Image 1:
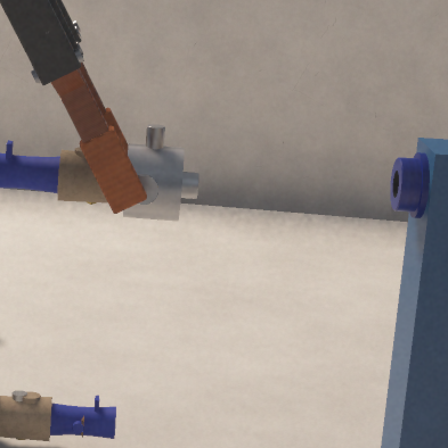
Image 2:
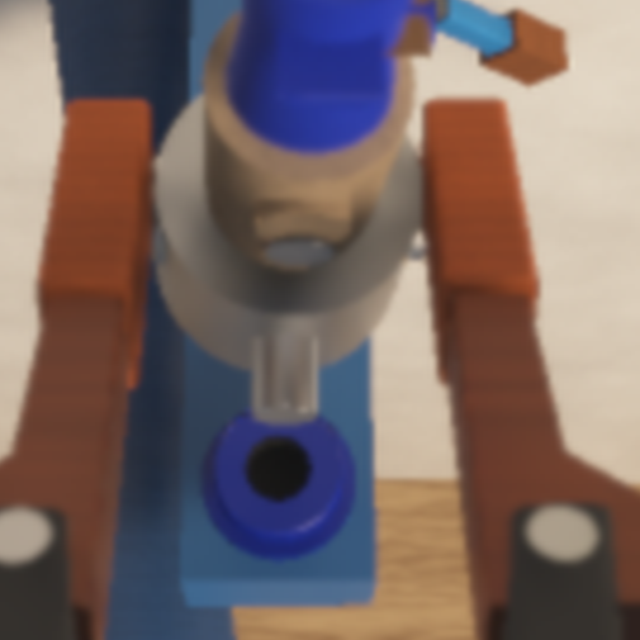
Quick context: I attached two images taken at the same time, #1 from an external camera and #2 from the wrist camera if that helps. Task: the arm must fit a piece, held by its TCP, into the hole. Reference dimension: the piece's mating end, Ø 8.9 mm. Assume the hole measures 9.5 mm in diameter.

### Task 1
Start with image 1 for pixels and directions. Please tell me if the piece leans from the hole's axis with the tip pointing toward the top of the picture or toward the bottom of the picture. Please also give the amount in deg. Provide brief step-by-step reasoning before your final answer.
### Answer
Tip at [198, 185]
50 mm back along its center line: [51, 174]
If it were straight, that would be at [51, 177]
The difference has a component of 3.2 px toward the top of the picture
At about 2.95 px/mm, that's 3.2 / 2.95 = 1.1 mm
Its rear end leans asin(1.1 / 50) = 1° that way, so its tip points toward the bottom of the picture
=> Down, 1 degree
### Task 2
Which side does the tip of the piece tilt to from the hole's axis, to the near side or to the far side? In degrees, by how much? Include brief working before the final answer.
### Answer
If it were straight, the piece would be seen about 84° from end-on
It's seen about 88° from end-on
Its rear end leans 88 - 84 = 4° to the far side, so its tip points to the near side
=> Near side, 4 degrees
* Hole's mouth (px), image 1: [395, 184]
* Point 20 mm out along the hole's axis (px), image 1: [337, 180]
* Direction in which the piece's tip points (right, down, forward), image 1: [1.00, 0.08, -0.01]
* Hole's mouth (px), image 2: [278, 468]
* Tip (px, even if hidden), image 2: [274, 274]
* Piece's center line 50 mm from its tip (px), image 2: [312, 67]
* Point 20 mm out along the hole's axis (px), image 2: [277, 431]
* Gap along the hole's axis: 67.6 mm
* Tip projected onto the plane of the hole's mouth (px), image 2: [278, 436]
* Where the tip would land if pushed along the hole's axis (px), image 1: [394, 196]
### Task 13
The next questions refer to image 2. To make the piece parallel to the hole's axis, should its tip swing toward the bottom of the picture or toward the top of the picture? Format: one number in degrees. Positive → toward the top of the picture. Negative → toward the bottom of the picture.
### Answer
0
